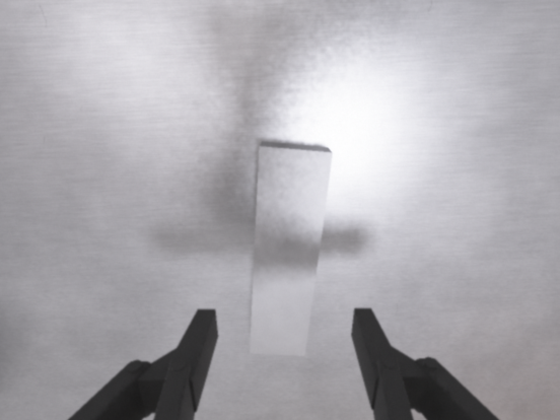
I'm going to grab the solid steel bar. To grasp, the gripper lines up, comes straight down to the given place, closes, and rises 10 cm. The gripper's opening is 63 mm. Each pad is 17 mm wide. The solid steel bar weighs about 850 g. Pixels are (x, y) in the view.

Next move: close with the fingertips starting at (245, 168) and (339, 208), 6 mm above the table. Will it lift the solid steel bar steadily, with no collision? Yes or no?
No
